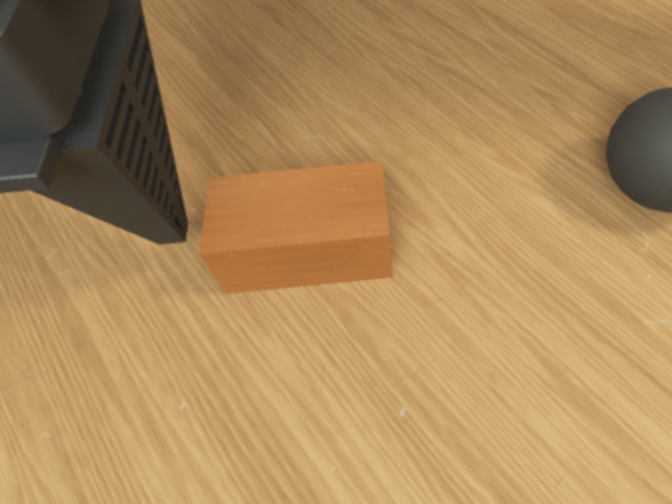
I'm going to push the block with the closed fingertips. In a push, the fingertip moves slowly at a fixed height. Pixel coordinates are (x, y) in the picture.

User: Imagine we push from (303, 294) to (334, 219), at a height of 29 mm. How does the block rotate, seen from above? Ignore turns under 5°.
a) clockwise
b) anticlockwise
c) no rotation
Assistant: b

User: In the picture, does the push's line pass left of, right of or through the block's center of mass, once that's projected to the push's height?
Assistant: Right of it
